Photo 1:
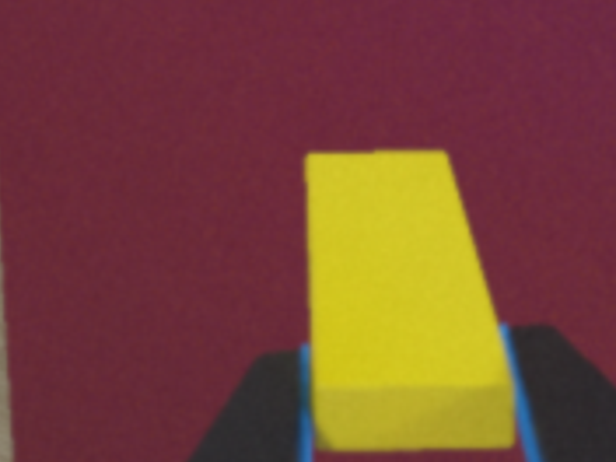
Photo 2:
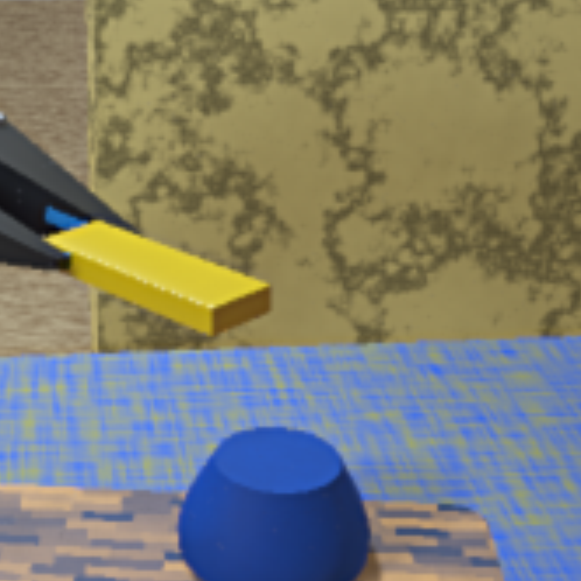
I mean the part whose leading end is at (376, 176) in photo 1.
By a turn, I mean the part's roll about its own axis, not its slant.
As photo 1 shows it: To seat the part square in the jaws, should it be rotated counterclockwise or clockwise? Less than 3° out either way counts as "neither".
counterclockwise
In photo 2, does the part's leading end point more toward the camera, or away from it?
toward
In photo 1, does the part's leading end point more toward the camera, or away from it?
away
